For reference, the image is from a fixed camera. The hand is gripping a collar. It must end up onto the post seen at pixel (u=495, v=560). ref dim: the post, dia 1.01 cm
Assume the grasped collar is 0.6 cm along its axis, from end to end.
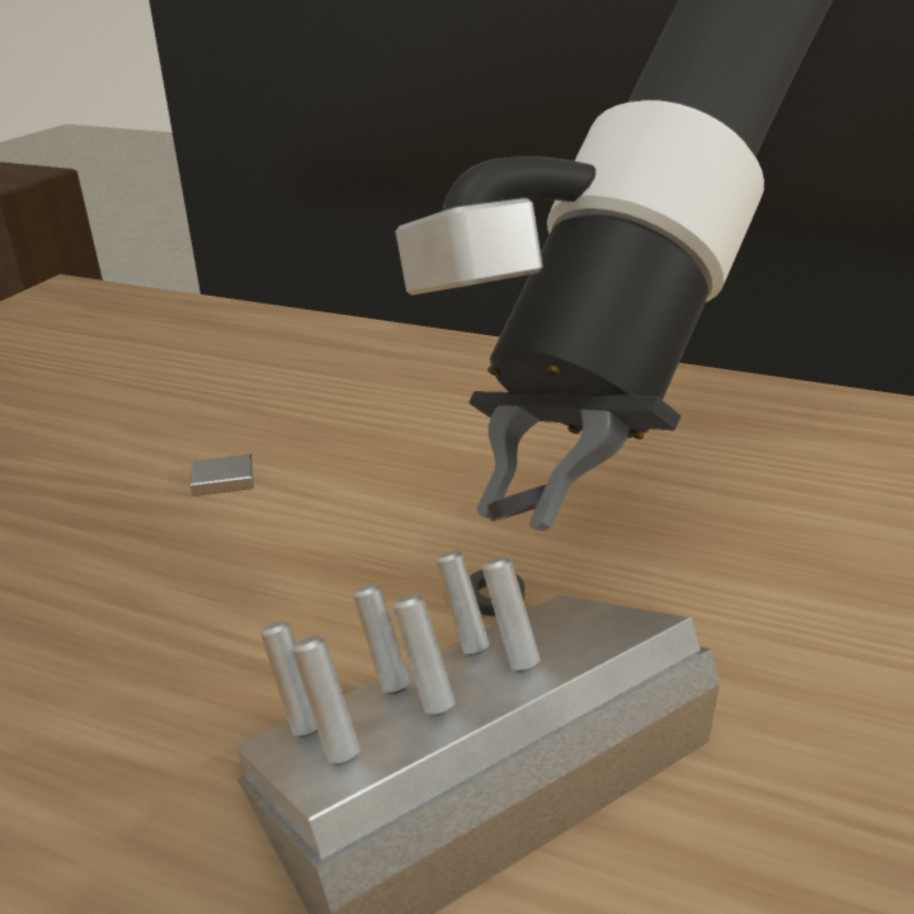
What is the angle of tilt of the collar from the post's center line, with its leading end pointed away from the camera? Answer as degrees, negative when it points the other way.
-14
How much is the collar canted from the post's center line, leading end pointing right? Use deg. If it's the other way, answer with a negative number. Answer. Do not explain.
2
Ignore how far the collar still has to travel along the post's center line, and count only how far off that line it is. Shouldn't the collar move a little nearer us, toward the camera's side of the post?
Yes
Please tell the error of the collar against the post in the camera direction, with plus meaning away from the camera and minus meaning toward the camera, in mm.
+20 mm
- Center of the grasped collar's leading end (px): (525, 510)
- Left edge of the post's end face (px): (484, 563)
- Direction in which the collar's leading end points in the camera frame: [0.31, 0.94, -0.13]
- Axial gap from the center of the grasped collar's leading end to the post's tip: 9 mm
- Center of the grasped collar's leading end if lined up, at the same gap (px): (487, 532)
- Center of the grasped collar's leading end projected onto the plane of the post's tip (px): (533, 535)
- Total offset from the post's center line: 25 mm
